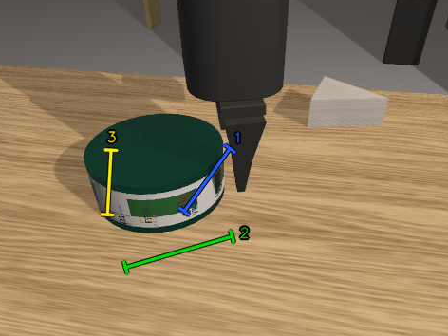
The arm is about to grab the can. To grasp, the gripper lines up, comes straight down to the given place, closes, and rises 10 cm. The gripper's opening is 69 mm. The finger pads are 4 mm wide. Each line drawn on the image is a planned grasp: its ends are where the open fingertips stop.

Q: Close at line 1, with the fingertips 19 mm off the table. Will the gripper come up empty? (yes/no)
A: yes
